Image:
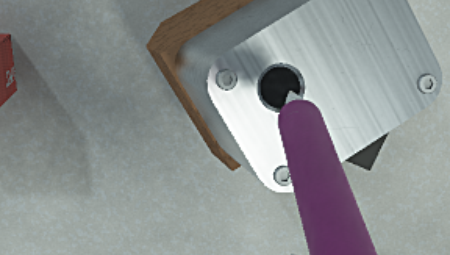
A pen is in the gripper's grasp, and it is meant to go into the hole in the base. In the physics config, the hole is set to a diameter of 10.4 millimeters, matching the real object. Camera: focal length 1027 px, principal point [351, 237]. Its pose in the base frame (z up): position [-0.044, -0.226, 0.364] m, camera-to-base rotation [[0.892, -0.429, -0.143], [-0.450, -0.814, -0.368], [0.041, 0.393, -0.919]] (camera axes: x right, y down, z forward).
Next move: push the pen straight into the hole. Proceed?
Not yet. Tilt the pen's back end 12 degrees up in the image and 5 degrees away from the camera, pivoting on its leading end. Then push it straight in.
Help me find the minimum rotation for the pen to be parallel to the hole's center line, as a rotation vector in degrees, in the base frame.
[-3, 13, 1]
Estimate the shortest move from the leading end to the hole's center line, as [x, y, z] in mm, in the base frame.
[0.2, 0.0, -0.1]
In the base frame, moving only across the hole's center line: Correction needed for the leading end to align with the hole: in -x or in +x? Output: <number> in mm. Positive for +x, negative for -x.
0
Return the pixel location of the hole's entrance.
[281, 88]
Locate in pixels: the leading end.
[290, 92]
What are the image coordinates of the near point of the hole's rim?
[262, 79]
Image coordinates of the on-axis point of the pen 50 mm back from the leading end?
[312, 161]
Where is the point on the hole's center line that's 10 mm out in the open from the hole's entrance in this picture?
[291, 92]
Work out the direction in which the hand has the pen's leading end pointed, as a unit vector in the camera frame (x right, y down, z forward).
[-0.14, -0.39, 0.91]
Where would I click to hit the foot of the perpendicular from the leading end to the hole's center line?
[291, 92]
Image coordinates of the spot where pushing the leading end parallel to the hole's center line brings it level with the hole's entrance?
[280, 88]
